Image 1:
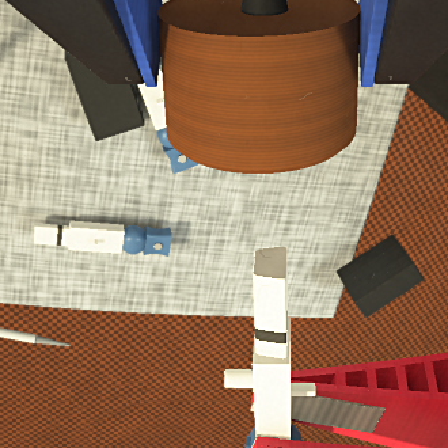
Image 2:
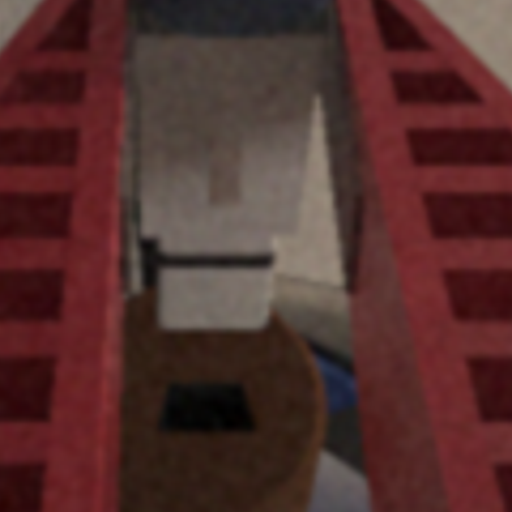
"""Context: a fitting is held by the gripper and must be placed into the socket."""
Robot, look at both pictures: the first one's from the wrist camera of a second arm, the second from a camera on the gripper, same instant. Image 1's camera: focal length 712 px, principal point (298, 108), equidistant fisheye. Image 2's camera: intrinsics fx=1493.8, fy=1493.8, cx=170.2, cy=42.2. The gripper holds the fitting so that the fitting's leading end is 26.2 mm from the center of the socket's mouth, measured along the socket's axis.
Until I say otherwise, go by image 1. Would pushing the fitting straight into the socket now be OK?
Yes. It's lined up and straight, so slide it straight in.
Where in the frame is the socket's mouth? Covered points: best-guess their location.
(266, 137)
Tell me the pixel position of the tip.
(270, 262)
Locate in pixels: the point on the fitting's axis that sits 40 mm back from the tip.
(273, 407)
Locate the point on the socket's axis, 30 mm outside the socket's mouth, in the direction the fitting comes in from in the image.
(270, 278)
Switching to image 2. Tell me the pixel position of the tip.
(212, 302)
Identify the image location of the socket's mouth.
(206, 406)
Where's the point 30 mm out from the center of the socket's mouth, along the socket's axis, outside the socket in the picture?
(212, 283)
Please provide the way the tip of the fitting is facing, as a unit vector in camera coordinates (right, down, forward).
[-0.01, 0.62, 0.79]
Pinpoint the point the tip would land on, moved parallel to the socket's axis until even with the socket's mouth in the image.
(206, 407)
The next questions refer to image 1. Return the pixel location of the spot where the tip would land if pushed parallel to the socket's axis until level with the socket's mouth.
(267, 137)
